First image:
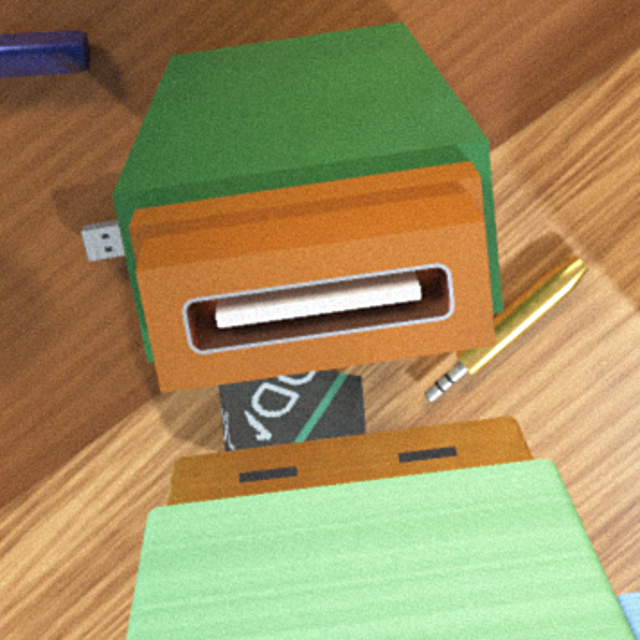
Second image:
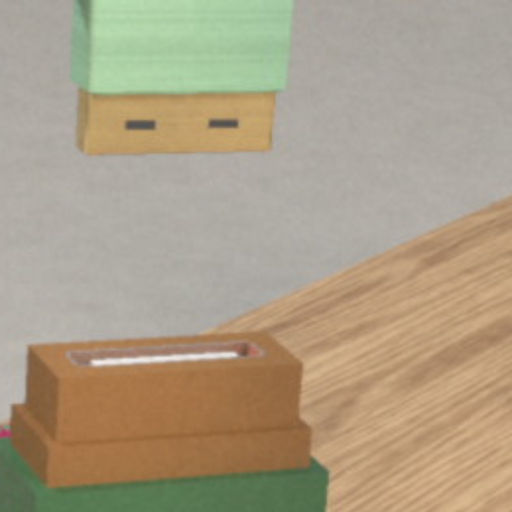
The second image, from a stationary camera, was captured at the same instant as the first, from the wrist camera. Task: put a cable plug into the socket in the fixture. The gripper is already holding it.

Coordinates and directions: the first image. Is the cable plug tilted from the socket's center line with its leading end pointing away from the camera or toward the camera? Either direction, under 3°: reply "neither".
neither

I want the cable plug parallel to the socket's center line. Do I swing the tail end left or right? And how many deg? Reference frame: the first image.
0.0°

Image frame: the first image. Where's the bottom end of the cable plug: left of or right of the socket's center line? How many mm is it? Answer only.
Right, 1.2 mm

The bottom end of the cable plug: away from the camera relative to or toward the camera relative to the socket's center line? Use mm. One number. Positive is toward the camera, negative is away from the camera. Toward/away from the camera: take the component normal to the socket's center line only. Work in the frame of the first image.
0.5

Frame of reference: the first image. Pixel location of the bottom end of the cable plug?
(347, 463)

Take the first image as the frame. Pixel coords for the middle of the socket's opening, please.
(318, 309)

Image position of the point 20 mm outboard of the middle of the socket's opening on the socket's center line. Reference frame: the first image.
(326, 381)

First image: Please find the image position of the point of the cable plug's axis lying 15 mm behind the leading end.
(360, 559)

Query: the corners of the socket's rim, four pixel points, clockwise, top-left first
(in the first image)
(184, 303), (446, 265), (451, 315), (193, 351)

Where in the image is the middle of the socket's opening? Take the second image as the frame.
(165, 354)

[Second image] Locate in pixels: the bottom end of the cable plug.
(173, 148)

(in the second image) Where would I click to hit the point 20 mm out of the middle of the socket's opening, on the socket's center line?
(172, 248)

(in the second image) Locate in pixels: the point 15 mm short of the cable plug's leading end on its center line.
(179, 64)

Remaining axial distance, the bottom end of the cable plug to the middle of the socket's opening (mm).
38.4 mm

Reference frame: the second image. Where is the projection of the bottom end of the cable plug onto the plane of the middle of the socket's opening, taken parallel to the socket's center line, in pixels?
(160, 355)

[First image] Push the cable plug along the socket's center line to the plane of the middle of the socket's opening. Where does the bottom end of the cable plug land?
(327, 304)

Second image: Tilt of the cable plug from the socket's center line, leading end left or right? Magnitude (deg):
0.0°

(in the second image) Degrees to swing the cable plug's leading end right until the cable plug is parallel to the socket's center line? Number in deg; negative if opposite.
0.0
